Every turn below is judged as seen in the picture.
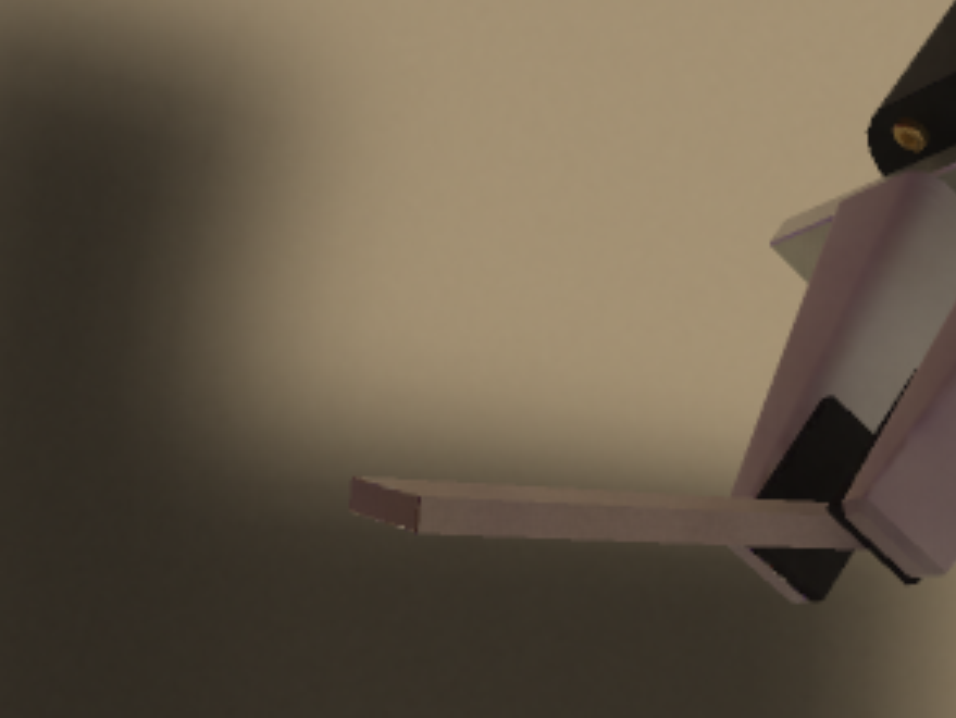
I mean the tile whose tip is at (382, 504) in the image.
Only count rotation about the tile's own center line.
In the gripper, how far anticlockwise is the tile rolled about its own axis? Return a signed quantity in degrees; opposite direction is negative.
-15
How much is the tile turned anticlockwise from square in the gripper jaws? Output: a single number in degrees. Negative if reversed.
-15
